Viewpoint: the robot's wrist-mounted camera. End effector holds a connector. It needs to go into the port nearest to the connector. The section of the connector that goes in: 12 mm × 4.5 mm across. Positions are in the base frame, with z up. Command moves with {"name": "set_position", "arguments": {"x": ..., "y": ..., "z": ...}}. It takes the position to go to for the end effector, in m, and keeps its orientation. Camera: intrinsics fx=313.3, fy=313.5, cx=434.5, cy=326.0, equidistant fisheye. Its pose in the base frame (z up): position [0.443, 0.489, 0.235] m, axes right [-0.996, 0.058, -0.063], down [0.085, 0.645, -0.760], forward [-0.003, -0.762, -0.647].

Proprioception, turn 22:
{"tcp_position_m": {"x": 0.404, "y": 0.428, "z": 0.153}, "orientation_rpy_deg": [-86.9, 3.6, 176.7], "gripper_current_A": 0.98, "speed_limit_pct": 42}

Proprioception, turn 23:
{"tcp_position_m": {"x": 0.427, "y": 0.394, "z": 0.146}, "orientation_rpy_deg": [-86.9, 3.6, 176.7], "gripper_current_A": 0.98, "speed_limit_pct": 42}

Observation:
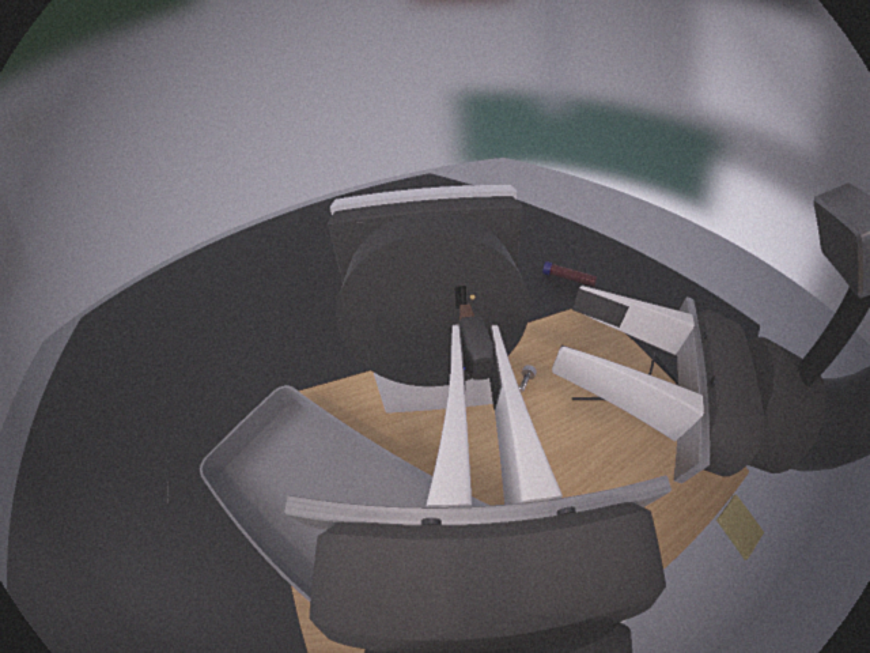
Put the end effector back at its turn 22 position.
{"name": "set_position", "arguments": {"x": 0.404, "y": 0.428, "z": 0.153}}
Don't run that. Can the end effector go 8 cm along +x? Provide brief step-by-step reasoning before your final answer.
Now at {"x": 0.427, "y": 0.394, "z": 0.146}
Move by {"x": 0.080, "y": 0.000, "z": 0.000}
x: 0.427 + 0.080 = 0.507
y: 0.394 + 0.000 = 0.394
z: 0.146 + 0.000 = 0.146
=> {"name": "set_position", "arguments": {"x": 0.507, "y": 0.394, "z": 0.146}}
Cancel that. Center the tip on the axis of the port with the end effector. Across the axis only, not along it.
{"name": "set_position", "arguments": {"x": 0.428, "y": 0.394, "z": 0.151}}
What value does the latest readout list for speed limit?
42%
